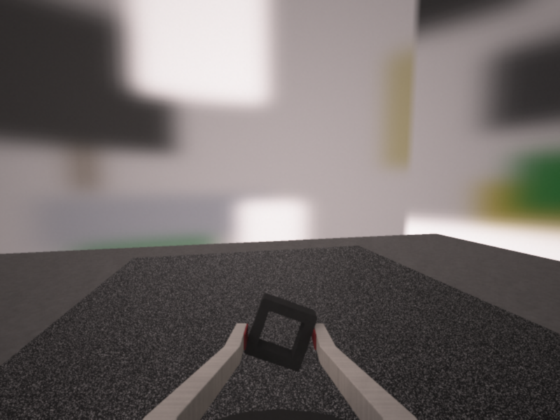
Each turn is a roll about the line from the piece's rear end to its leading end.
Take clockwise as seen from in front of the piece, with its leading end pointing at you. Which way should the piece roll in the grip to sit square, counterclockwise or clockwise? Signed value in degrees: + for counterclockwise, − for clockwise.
-19
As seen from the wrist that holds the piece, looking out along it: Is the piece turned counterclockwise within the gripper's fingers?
No
